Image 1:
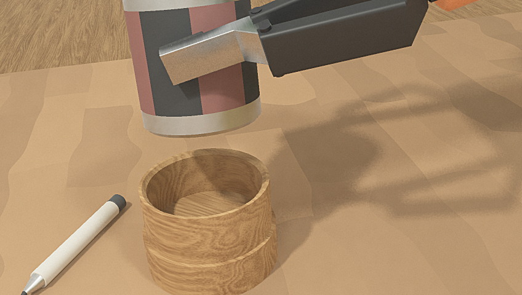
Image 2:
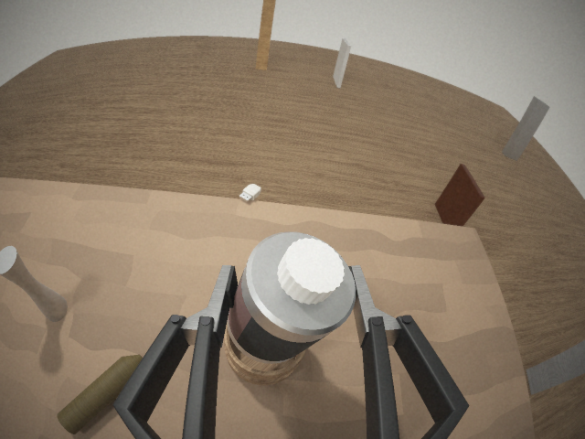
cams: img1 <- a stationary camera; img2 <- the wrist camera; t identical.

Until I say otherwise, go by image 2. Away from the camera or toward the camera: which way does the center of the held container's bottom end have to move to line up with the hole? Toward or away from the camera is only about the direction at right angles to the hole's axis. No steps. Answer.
Away

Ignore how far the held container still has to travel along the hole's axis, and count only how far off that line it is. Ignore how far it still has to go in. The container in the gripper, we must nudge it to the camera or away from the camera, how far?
Away from the camera, 3 mm.

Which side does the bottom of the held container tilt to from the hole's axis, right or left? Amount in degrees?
Left, 10.3°

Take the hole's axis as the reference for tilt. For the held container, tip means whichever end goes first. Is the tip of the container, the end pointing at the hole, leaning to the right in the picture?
No

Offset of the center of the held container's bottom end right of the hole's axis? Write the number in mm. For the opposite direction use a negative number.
-1

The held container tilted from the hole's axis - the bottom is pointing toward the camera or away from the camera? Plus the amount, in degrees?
Toward, 2.1°

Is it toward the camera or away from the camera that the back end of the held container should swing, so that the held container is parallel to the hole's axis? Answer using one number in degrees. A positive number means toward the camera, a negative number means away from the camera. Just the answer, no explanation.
2.1

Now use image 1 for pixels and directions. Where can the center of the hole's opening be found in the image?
[204, 180]

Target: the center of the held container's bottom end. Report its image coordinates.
[203, 120]

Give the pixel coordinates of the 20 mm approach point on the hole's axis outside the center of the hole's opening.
[199, 145]

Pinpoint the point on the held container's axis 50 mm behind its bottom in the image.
[189, 14]

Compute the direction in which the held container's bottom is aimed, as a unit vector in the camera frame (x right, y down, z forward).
[0.10, 0.94, 0.32]

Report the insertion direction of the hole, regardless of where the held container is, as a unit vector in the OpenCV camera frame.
[0.06, 0.87, 0.48]

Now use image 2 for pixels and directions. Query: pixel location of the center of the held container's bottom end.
[268, 324]

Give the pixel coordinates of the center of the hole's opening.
[266, 334]

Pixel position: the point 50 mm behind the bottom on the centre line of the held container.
[292, 293]

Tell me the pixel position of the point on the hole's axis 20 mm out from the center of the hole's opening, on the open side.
[268, 326]

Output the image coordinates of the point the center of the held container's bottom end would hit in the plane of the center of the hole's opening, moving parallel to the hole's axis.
[264, 338]

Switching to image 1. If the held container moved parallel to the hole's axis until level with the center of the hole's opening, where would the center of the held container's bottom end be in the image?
[210, 180]
